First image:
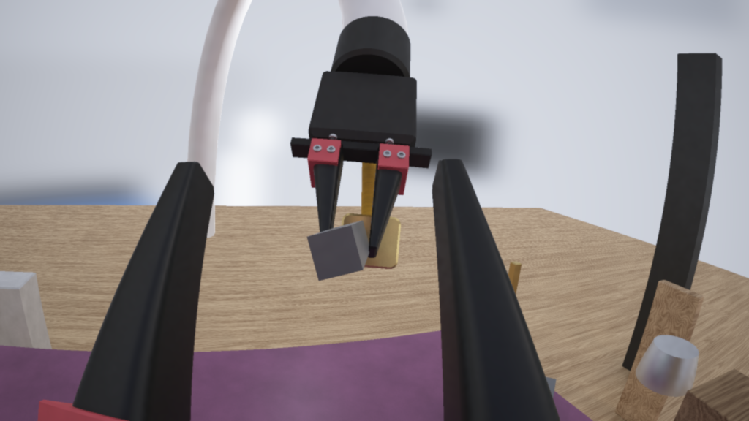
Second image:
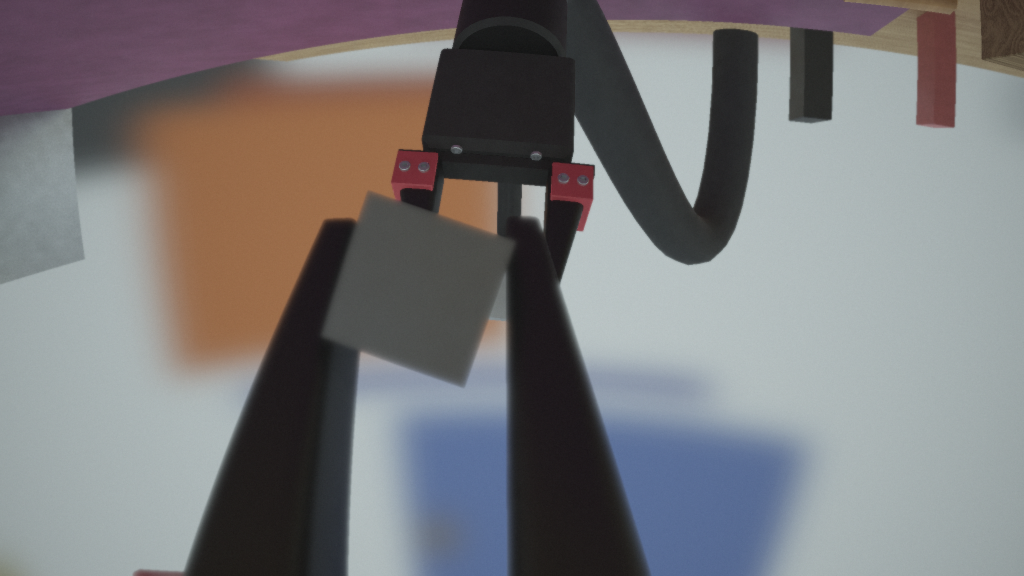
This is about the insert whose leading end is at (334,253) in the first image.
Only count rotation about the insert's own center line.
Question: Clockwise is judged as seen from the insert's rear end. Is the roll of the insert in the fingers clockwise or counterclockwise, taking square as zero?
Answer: Clockwise
